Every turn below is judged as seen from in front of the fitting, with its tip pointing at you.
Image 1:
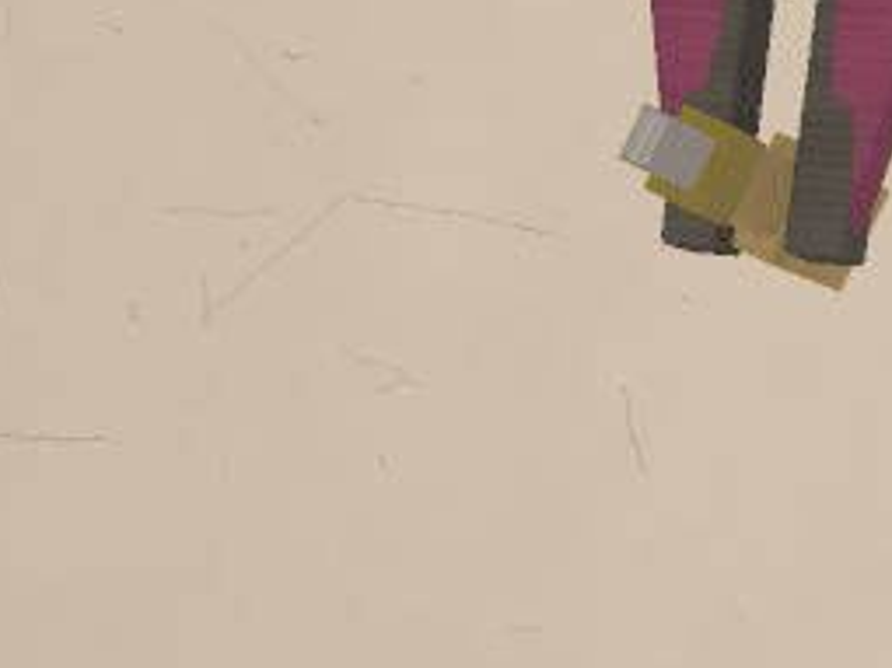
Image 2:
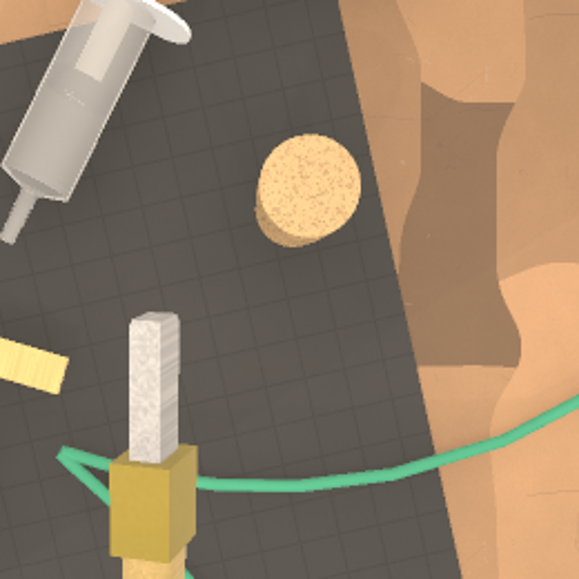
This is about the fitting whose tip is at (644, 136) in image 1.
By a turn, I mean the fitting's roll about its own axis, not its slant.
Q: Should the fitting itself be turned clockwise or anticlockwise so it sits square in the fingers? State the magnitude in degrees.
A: anticlockwise, 19.8 degrees
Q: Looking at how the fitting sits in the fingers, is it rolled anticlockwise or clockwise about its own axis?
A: clockwise
